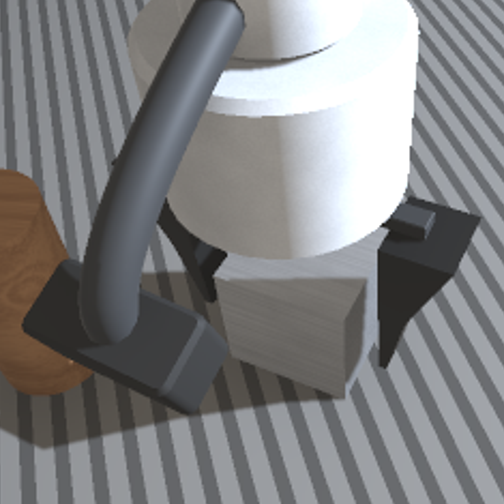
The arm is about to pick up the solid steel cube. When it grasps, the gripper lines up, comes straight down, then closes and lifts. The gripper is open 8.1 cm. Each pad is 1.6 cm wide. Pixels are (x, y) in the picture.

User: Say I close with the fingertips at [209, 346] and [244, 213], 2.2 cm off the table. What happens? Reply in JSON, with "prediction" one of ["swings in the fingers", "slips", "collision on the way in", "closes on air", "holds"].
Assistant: {"prediction": "slips"}
